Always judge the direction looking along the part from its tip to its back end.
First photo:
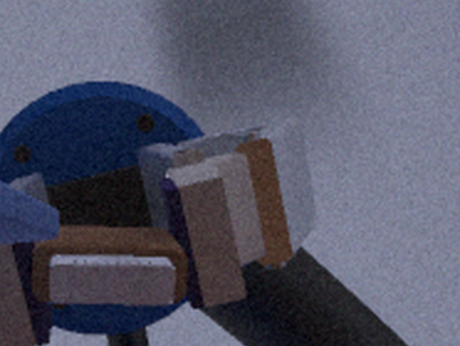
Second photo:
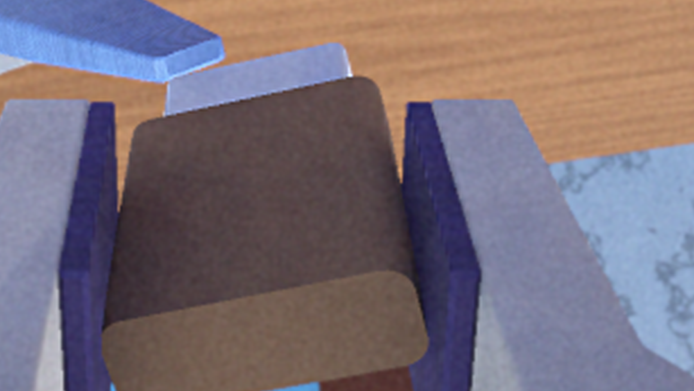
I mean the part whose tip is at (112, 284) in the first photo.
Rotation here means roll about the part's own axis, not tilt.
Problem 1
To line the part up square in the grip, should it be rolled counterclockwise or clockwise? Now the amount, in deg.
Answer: Counterclockwise, 15°
